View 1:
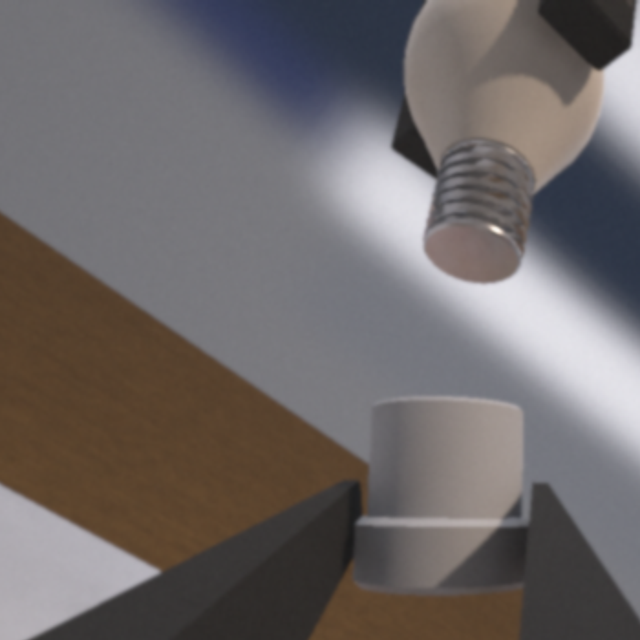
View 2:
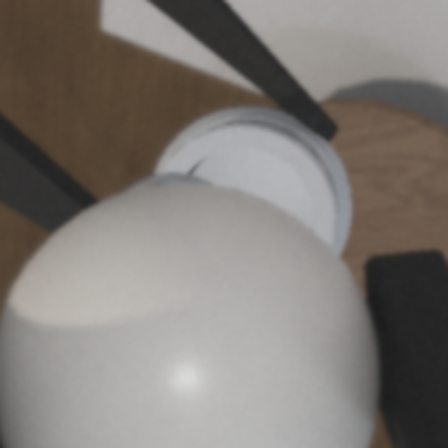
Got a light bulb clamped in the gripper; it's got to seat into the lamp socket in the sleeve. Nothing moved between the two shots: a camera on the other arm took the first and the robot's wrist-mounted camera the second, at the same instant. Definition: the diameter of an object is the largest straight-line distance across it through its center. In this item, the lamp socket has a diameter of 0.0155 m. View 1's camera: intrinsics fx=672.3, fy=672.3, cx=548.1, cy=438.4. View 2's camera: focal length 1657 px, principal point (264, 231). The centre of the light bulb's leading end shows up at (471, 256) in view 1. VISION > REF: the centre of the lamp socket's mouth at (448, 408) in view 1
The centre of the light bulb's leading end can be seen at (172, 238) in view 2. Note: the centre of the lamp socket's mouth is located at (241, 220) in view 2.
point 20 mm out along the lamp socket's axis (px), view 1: (452, 268)
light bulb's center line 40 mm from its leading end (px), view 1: (513, 43)
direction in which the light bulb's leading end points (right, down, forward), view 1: [-0.12, 0.93, -0.35]
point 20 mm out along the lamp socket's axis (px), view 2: (228, 238)
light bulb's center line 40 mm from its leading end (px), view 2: (191, 424)
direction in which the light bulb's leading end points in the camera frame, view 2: [-0.09, -0.33, 0.94]
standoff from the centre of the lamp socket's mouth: 20.2 mm
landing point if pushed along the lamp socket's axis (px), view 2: (191, 219)
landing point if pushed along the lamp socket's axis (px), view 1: (468, 404)

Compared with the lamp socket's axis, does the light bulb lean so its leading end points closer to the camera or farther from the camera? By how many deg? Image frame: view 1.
closer, 14°

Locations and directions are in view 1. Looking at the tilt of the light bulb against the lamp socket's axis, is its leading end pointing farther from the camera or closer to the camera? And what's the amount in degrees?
closer, 14°

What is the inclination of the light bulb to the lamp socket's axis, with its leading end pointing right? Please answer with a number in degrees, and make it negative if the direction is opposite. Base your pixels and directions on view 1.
-8

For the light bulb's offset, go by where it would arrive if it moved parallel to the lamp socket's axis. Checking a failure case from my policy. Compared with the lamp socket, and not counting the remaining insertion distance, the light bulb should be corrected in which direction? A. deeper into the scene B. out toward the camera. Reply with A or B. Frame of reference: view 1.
A

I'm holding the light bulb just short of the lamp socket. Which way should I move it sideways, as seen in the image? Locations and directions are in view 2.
Right.

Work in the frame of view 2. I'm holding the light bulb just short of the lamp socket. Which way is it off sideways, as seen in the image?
Left.
